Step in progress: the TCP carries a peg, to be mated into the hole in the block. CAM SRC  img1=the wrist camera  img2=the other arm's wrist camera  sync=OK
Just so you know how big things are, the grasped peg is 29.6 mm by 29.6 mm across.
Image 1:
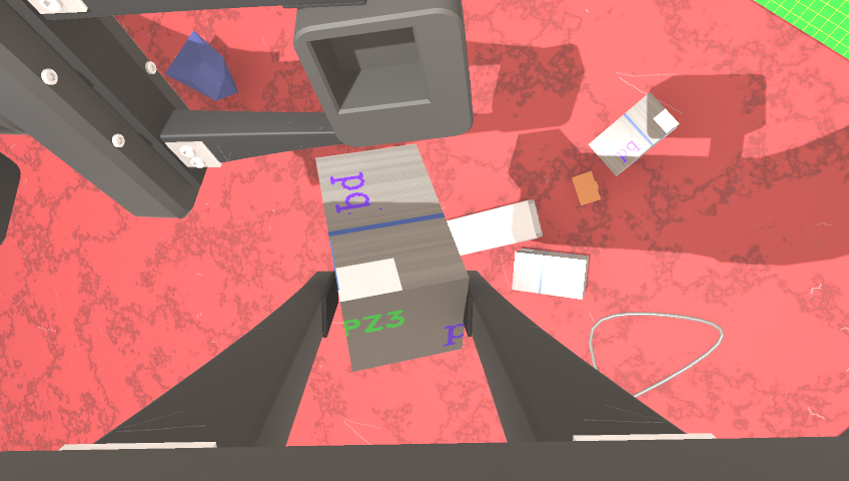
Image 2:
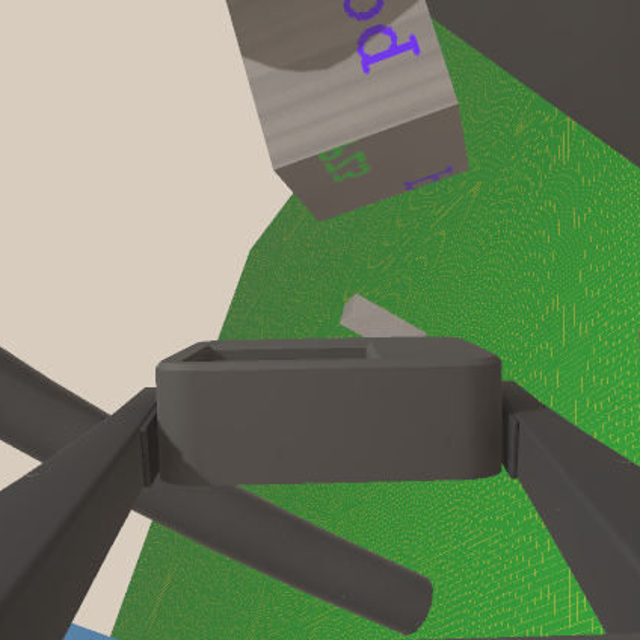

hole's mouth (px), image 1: (372, 74)
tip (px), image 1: (370, 189)
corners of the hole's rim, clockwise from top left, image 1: (309, 43), (412, 29), (427, 101), (339, 112)
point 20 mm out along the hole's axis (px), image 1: (371, 126)
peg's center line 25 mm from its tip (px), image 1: (385, 246)
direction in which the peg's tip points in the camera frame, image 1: [-0.24, -0.70, 0.67]
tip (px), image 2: (380, 170)
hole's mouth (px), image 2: (285, 350)
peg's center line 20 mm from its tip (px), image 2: (348, 63)
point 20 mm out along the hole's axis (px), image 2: (282, 236)
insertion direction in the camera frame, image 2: [0.02, 0.99, 0.11]
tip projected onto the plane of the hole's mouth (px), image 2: (382, 351)
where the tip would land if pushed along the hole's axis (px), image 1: (372, 112)

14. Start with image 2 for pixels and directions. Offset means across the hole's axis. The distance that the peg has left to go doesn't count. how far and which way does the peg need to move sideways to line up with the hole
17 mm left

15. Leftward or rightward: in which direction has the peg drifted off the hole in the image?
Rightward

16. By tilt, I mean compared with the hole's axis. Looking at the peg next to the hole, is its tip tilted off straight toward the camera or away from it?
Its tip is tilted off toward the camera.

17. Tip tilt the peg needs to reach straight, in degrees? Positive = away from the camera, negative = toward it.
+15°

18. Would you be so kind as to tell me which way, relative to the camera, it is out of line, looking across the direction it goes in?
Toward the camera

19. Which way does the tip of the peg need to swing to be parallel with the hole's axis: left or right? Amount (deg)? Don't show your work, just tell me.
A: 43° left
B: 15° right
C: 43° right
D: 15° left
D

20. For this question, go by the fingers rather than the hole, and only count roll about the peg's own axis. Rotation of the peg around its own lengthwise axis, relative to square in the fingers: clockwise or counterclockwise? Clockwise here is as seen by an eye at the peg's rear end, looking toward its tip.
counterclockwise

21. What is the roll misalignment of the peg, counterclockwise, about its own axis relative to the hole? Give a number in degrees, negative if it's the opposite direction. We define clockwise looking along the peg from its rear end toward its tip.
-11

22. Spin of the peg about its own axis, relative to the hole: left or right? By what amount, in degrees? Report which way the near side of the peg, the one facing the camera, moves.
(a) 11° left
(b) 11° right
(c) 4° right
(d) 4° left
a
